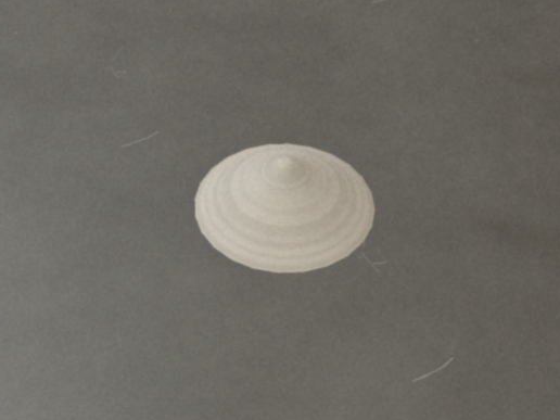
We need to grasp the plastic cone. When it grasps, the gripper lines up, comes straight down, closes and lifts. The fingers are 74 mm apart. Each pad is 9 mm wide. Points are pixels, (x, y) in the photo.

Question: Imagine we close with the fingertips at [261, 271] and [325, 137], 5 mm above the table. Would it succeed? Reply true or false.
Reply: false
